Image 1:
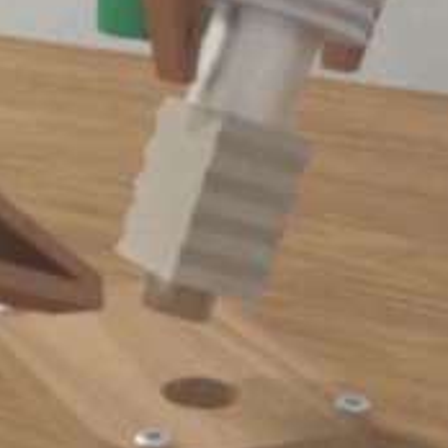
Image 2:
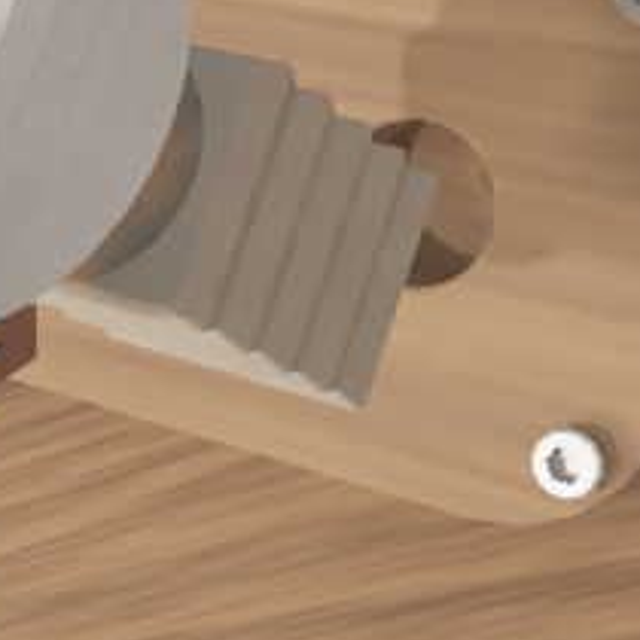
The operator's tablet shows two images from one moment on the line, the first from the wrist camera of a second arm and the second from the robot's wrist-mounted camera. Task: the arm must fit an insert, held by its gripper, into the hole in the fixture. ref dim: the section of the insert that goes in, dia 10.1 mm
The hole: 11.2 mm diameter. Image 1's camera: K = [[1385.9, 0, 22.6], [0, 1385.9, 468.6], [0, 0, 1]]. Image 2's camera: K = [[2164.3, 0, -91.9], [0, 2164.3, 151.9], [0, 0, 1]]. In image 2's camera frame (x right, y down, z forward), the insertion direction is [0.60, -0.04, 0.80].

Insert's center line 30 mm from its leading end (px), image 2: [53, 133]
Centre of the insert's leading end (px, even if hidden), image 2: [303, 279]
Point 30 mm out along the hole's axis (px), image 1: [213, 183]
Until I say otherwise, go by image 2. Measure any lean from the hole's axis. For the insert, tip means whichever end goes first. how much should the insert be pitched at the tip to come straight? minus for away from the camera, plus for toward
+4°
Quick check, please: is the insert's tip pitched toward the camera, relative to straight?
No
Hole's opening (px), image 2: [412, 203]
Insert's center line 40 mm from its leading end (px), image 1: [269, 19]
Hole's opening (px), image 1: [201, 392]
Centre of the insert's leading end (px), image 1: [174, 312]
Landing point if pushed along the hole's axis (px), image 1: [170, 393]
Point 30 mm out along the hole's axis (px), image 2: [187, 234]
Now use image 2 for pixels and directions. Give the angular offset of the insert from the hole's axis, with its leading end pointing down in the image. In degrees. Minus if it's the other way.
+19
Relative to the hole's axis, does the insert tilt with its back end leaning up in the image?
Yes
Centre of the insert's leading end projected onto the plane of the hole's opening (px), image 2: [385, 263]
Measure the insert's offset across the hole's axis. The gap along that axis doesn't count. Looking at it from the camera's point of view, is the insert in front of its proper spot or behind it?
behind
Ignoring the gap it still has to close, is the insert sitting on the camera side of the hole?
No
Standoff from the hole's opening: 12 mm
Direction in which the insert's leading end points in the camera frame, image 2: [0.57, 0.29, 0.77]
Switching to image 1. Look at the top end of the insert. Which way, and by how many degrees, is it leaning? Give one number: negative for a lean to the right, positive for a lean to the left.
-15°
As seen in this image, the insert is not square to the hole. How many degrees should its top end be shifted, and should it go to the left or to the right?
15 degrees, to the left
